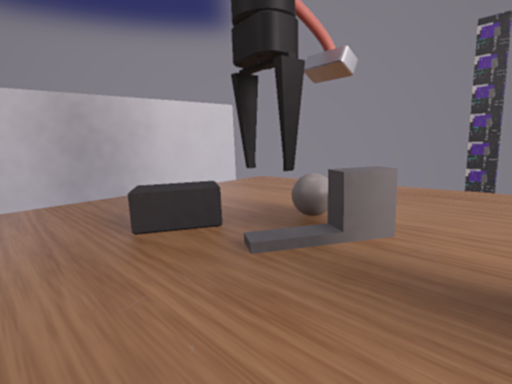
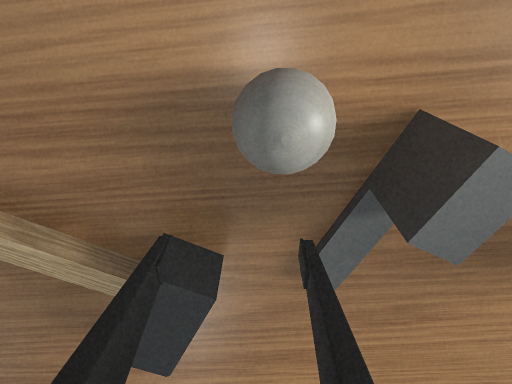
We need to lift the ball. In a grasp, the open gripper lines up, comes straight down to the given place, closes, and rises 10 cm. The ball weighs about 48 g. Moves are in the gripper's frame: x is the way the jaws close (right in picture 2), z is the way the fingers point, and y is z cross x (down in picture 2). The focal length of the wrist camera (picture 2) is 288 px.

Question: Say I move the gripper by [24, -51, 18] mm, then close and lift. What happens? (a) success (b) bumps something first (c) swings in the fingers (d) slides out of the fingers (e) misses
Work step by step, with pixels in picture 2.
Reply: Open fingertips: [222, 136] and [355, 139]
Their height above the table: 44 mm
Way in: clear.
The fingers overlap it by 9 mm from their tips.
They meet a corner or a slope.
That's too steep for friction to hold.
Answer: d

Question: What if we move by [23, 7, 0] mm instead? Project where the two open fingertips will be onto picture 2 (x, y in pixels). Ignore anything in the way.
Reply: [220, 255] and [343, 259]

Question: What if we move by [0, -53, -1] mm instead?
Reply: [158, 143] and [311, 147]

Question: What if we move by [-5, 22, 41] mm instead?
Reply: [187, 230] and [282, 232]

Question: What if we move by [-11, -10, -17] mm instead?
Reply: [136, 250] and [281, 253]

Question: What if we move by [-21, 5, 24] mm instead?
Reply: [149, 223] and [257, 225]

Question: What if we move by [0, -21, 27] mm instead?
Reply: [182, 181] and [296, 184]
